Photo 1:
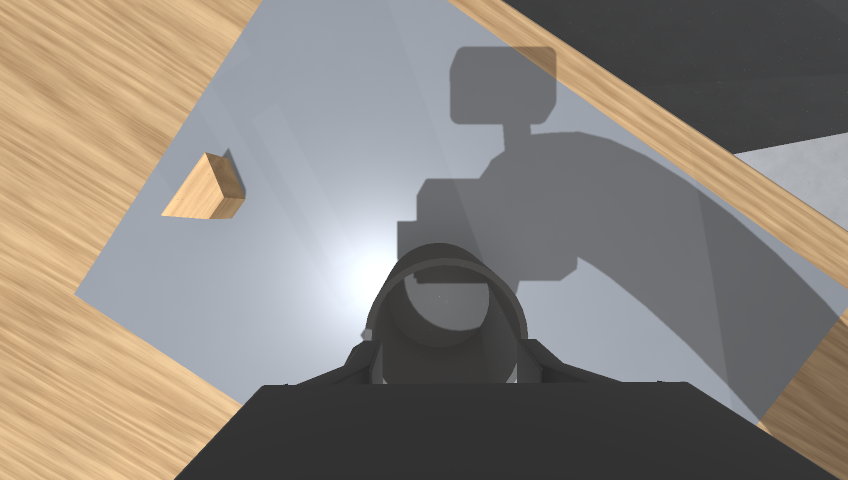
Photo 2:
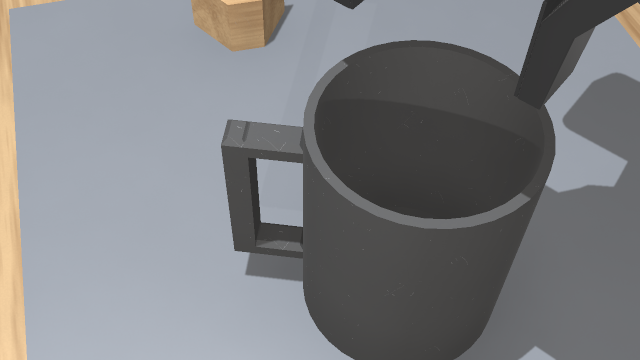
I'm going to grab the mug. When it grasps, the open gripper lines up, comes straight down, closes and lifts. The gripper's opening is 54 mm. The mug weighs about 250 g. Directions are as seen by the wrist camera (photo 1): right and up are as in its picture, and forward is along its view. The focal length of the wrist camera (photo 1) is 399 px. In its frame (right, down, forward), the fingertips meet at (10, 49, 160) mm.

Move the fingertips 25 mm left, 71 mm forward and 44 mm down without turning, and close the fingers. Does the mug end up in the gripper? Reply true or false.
false

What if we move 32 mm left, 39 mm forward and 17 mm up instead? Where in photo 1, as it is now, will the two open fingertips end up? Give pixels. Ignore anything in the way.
(327, 305) and (435, 304)

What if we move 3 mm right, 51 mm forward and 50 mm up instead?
(397, 239) and (499, 238)

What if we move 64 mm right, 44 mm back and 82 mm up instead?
(588, 128) and (774, 126)

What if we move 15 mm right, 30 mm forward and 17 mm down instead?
(420, 380) and (534, 379)

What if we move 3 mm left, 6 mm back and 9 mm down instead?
(373, 392) and (512, 390)

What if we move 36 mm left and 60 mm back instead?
(215, 438) and (431, 436)

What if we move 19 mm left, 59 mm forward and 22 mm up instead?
(359, 290) and (457, 289)

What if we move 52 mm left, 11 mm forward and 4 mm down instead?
(262, 364) and (388, 363)
